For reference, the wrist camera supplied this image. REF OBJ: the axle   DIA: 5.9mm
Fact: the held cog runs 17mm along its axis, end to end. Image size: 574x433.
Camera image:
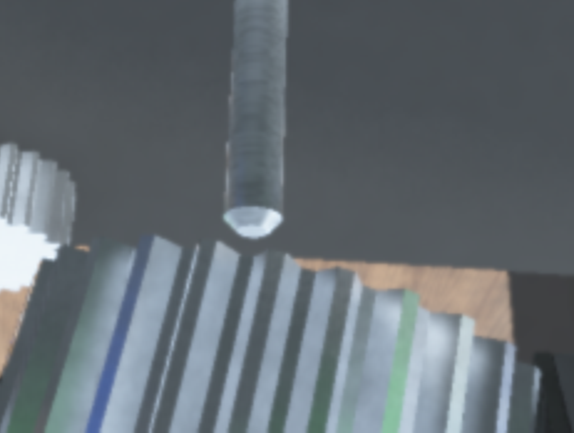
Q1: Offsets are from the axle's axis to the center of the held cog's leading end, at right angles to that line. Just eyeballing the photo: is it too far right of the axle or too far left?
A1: It's too far right.

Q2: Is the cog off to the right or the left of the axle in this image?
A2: The right

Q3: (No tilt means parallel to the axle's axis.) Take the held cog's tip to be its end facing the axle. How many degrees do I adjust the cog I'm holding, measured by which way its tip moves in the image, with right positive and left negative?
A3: -10.8°

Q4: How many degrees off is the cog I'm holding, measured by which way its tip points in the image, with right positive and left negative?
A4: 10.8°

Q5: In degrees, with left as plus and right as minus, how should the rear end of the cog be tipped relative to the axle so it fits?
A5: -10.8°
